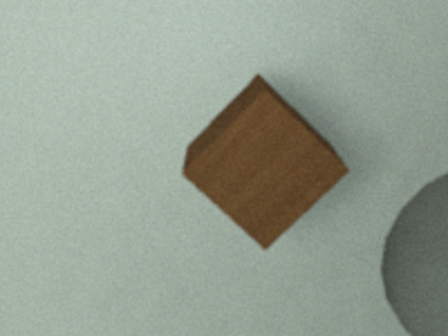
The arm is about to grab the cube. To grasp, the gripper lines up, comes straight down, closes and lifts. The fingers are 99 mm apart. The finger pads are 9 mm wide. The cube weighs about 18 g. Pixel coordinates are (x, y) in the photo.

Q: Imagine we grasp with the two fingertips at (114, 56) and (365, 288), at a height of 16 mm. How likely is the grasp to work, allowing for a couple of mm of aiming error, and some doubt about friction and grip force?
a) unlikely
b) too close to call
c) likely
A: c
